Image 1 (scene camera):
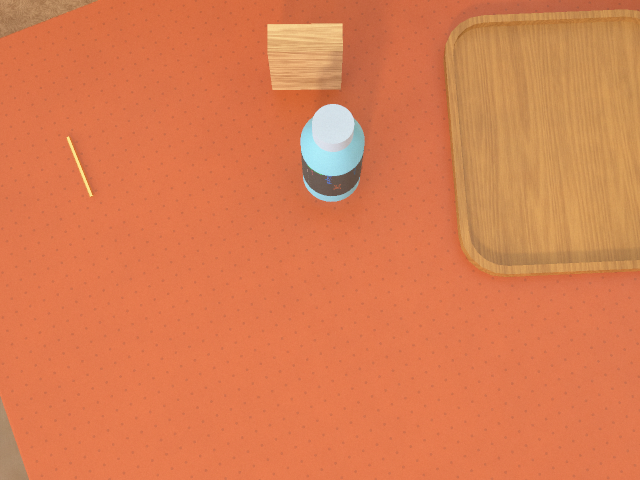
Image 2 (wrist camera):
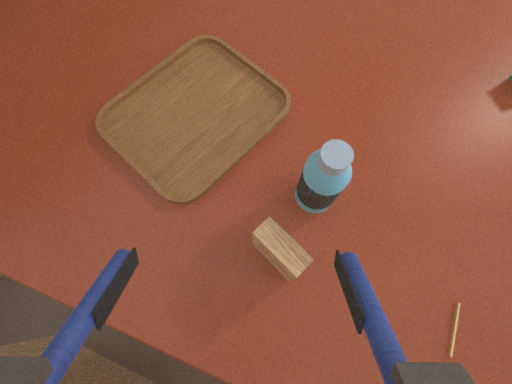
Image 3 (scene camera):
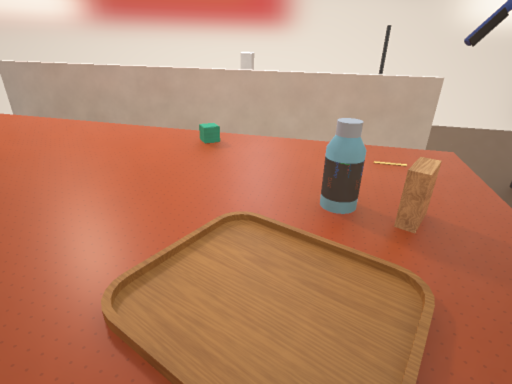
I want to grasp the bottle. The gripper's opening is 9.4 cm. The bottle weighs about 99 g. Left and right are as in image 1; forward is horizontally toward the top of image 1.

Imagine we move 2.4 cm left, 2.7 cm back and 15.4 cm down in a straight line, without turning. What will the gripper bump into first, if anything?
Nothing
